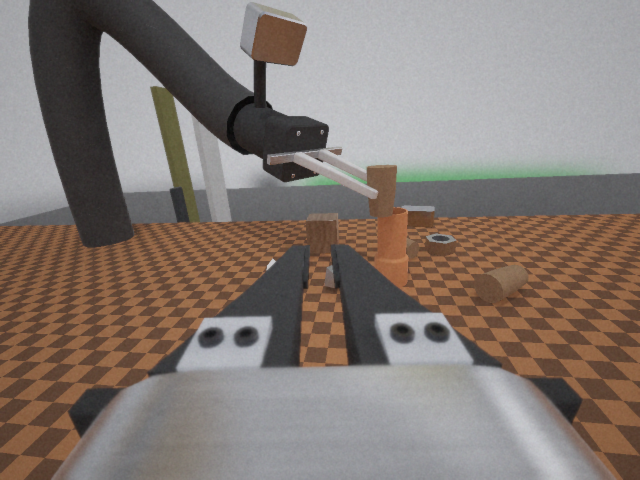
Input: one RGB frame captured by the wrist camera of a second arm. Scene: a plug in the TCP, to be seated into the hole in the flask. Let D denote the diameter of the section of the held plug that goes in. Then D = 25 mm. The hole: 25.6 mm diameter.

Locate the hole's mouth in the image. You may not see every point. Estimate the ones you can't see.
[392, 210]
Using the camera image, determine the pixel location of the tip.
[381, 214]
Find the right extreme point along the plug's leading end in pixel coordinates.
[392, 214]
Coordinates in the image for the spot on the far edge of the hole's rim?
[392, 207]
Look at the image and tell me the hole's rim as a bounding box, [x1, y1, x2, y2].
[379, 207, 406, 214]
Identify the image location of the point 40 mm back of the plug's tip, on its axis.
[381, 170]
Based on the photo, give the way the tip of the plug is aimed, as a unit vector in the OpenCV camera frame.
[0.06, 0.94, 0.33]
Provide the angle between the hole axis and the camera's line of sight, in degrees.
75.1 degrees
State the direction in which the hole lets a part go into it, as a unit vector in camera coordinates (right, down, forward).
[0.06, 0.94, 0.34]
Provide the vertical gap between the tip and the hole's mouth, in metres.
0.0003 m
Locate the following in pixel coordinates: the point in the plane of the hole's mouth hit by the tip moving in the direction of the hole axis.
[381, 214]
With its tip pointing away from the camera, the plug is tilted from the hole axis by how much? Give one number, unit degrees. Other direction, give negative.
-1.0
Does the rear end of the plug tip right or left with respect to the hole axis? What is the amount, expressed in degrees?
left, 0.1 degrees
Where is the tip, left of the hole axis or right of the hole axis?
left
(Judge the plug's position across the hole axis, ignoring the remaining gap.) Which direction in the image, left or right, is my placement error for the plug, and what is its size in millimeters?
Left, 10.4 mm
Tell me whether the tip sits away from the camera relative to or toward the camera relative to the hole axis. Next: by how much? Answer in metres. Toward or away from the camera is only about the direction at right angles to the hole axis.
Can't tell exactly from this view: somewhere between 0.0200 m toward and 0.0040 m toward. I'd look again from closer, or from another side.
